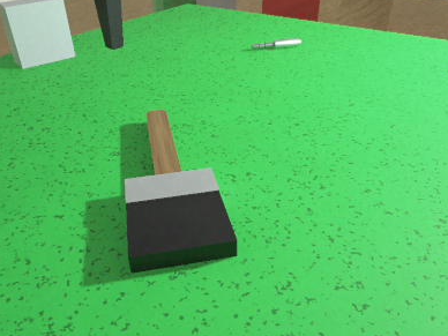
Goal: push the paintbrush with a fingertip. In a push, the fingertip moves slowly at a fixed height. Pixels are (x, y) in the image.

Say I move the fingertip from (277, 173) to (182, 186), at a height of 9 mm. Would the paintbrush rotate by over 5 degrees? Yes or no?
Yes
